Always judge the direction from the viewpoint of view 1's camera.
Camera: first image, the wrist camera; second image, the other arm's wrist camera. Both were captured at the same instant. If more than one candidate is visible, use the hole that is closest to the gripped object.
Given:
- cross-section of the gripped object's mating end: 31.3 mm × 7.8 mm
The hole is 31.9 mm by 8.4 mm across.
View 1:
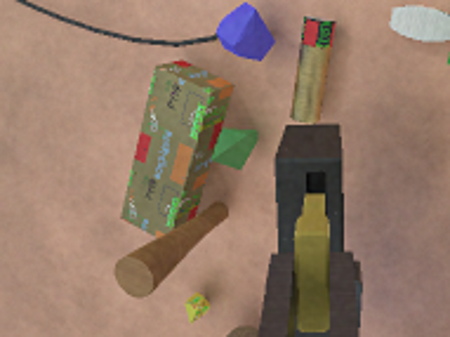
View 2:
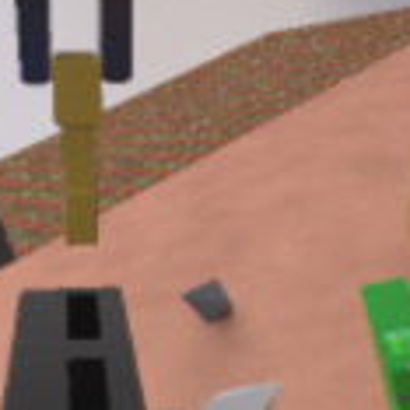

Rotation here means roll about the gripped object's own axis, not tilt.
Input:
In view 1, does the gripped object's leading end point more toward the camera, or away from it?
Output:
Away
